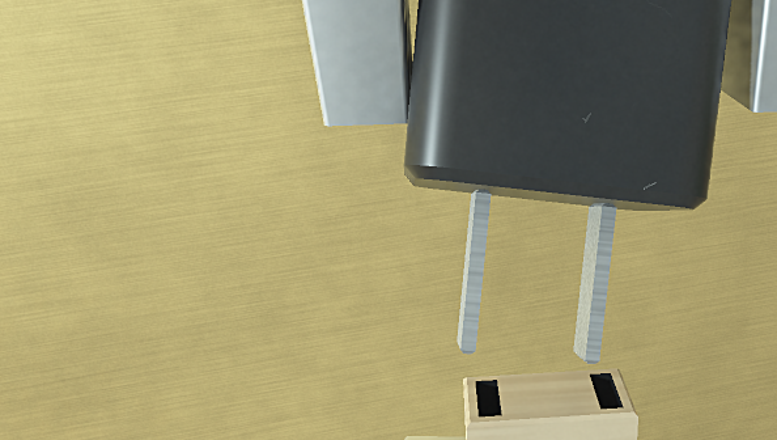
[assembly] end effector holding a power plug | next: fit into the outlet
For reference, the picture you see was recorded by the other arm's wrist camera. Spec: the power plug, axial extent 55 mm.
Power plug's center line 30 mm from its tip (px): [556, 62]
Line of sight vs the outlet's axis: 58°
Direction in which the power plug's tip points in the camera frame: [-0.10, 0.99, 0.09]
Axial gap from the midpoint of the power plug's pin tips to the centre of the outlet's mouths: 4.9 mm
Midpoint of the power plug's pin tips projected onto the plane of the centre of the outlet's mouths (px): [526, 395]
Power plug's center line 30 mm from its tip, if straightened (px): [523, 59]

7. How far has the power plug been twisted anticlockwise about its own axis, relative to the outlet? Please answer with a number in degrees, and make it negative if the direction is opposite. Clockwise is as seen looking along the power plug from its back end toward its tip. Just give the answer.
1

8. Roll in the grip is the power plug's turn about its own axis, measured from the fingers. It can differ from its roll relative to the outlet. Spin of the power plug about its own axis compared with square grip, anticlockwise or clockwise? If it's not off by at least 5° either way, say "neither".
neither

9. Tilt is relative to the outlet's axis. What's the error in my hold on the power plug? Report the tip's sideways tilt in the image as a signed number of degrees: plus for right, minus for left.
-6°

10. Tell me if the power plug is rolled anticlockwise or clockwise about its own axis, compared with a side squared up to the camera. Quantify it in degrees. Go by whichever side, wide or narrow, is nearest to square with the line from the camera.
Anticlockwise, 9°

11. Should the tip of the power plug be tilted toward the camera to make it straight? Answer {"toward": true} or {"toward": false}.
{"toward": false}

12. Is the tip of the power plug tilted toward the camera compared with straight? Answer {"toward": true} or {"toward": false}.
{"toward": true}
